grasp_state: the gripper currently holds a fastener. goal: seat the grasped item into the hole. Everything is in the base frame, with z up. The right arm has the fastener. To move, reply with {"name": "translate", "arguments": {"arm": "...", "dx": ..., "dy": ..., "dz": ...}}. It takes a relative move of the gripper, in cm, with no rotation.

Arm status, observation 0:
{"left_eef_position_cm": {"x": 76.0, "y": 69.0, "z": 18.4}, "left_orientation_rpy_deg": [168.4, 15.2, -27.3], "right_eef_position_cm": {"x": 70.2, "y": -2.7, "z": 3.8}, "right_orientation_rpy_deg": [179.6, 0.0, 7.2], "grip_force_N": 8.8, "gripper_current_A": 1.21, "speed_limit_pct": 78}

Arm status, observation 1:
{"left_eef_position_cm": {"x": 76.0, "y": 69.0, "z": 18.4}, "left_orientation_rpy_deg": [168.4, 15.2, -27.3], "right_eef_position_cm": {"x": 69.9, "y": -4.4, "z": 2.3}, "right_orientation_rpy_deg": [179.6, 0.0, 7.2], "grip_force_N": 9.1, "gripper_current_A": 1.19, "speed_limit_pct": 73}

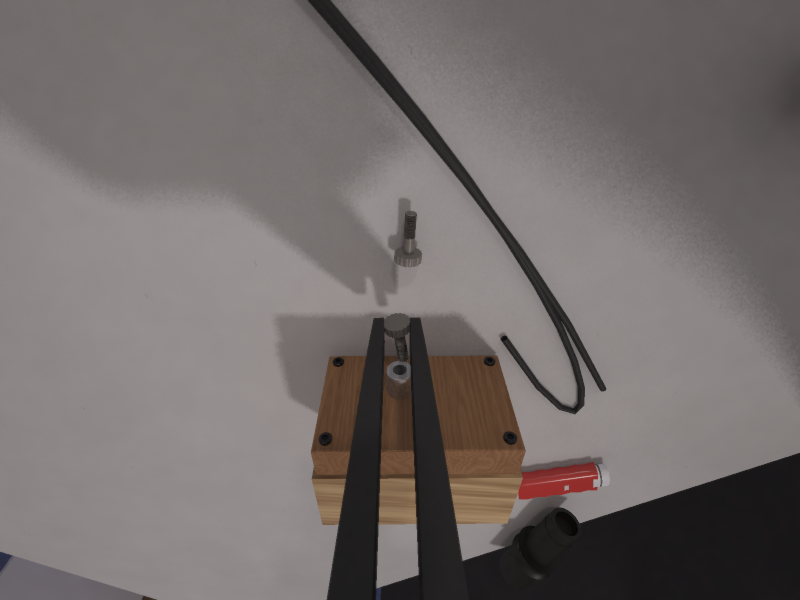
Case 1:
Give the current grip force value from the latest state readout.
9.1 N

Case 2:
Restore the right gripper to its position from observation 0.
{"name": "translate", "arguments": {"arm": "right", "dx": 0.3, "dy": 1.7, "dz": 1.5}}
